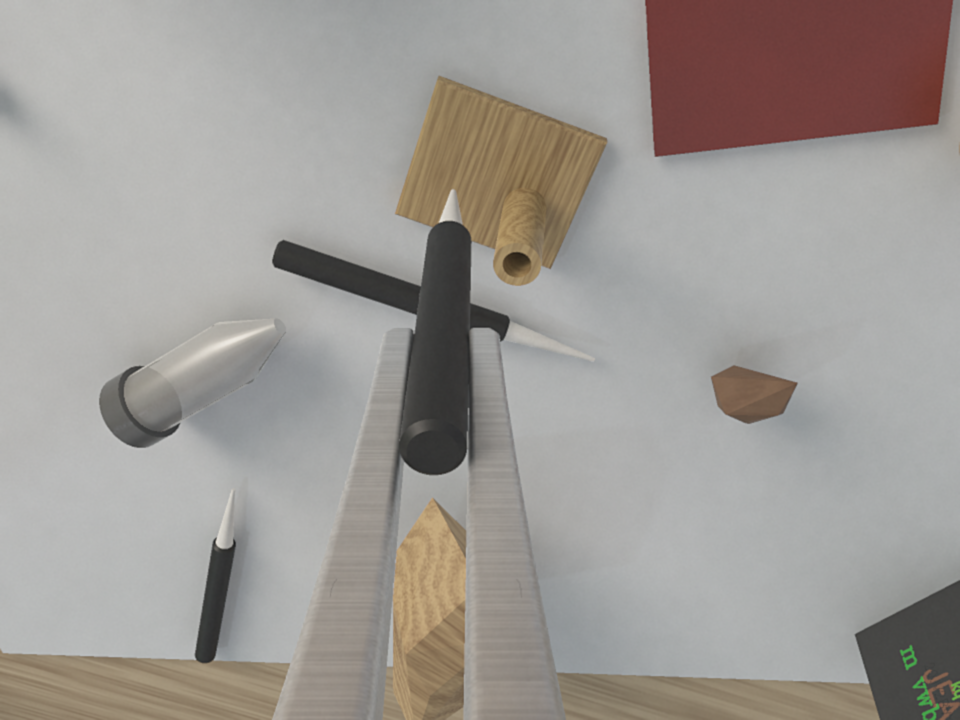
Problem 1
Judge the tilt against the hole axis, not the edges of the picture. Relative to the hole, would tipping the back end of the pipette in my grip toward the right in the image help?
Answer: No

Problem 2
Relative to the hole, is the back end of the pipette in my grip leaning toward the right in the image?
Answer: Yes

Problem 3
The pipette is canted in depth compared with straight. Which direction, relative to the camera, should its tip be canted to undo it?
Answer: Toward the camera

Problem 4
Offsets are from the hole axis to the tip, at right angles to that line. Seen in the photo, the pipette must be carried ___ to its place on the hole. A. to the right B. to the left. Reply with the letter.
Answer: A

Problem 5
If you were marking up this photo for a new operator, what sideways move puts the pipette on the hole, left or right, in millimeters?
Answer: Right, 17.7 mm

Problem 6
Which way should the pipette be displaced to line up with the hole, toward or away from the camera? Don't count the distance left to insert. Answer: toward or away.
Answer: away
